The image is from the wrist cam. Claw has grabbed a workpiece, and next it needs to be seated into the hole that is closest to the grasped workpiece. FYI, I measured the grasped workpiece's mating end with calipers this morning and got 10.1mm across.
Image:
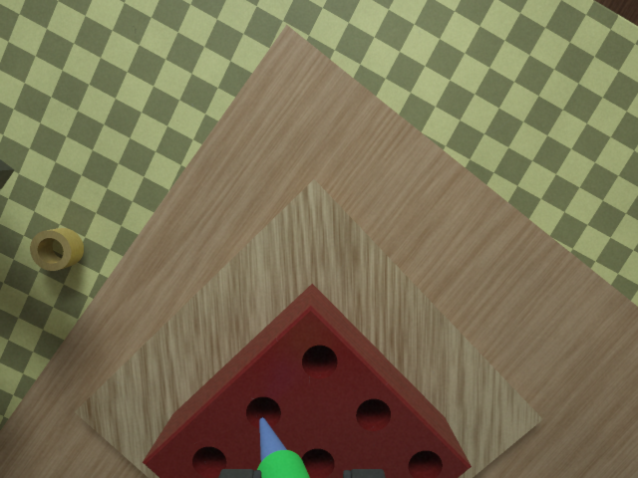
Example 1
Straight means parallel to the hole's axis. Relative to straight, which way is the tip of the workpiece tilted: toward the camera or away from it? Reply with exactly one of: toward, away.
away
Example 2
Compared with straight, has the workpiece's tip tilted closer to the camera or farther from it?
Farther from the camera.
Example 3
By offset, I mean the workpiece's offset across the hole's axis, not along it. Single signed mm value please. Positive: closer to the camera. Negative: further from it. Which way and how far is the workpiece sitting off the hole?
-1
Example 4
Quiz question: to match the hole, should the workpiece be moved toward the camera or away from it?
Toward it
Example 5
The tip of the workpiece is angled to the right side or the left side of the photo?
It is angled to the left side.
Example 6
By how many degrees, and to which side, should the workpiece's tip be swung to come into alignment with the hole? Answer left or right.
15 degrees, right
